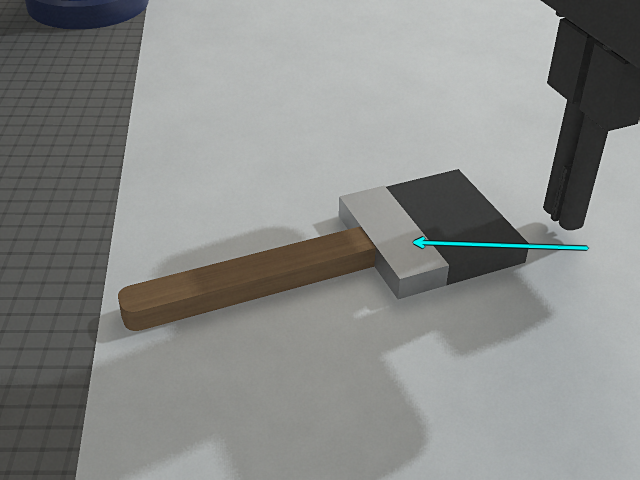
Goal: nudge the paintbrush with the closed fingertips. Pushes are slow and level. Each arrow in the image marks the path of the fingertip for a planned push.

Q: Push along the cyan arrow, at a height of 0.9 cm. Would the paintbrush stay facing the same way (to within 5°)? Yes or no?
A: Yes

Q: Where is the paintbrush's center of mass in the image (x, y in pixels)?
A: (371, 244)
